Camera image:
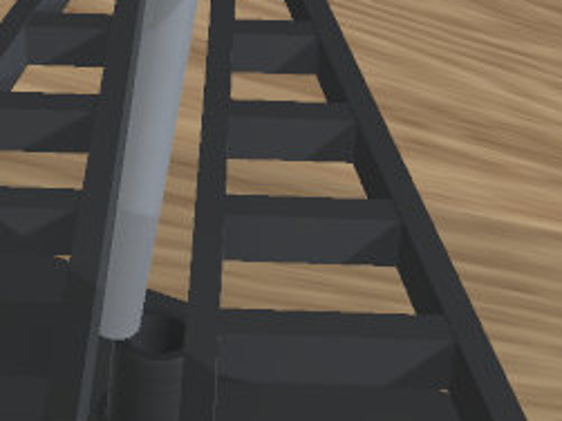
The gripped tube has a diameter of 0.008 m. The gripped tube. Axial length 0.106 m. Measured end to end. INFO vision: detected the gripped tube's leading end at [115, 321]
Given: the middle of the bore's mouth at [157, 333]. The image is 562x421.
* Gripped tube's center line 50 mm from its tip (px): [158, 69]
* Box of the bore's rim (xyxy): [126, 314, 189, 353]
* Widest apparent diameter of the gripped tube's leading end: 49 px
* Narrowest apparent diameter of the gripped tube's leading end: 35 px
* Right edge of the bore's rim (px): [189, 335]
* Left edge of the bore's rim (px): [126, 331]
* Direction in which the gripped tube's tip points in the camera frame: [-0.18, 0.88, 0.44]
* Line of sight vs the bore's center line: 54 degrees
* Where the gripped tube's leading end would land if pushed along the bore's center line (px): [113, 344]
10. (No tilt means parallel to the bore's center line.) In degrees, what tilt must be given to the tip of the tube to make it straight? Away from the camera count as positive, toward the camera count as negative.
-8°
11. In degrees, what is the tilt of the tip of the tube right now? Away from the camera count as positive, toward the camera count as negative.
+8°
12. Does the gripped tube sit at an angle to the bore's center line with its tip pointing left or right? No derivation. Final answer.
Left
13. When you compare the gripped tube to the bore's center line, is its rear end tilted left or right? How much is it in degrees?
Right, 4 degrees
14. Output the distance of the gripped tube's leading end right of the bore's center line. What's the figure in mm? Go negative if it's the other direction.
-7.2
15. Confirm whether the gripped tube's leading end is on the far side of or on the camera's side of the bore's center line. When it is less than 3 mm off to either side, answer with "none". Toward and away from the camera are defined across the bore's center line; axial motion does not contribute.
Camera's side
